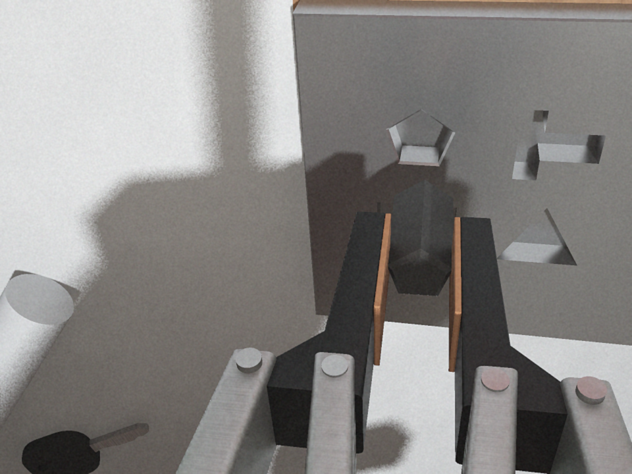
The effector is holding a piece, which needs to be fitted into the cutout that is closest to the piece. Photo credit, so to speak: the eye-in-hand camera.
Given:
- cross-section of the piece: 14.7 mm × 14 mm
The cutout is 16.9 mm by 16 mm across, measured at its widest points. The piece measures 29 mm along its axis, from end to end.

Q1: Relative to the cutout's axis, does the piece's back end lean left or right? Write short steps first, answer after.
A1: Tip at (423,202)
20 mm back along its center line: (420,252)
If it were straight, that would be at (417,252)
The difference has a component of 2.7 px right
At about 4.33 px/mm, that's 2.7 / 4.33 = 0.6 mm
Its back end leans asin(0.6 / 20) = 2° that way, so its tip points left
Answer: Right

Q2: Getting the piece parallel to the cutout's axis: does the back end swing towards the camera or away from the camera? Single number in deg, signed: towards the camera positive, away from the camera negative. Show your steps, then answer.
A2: Tip at (423,202)
20 mm back along its center line: (420,252)
If it were straight, that would be at (417,252)
The difference has a component of 0.0 px away from the camera
At about 3.25 px/mm, that's 0.0 / 3.25 = 0.0 mm
Its back end leans asin(0.0 / 20) = 0° that way
Answer: 0

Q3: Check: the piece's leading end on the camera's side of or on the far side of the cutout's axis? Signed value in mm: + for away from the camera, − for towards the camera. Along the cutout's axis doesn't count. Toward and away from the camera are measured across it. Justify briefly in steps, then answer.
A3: Tip at (423,202), cutout at (419,140)
Gap along the axis ≈ 17.0 mm
Pushed straight in, it lands at (427,165)
Its miss has a component of 24.0 px away from the camera
Scale that way ≈ 3.14 px/mm
Offset = 24.0 / 3.14 = 7.6 mm
Answer: +7.6
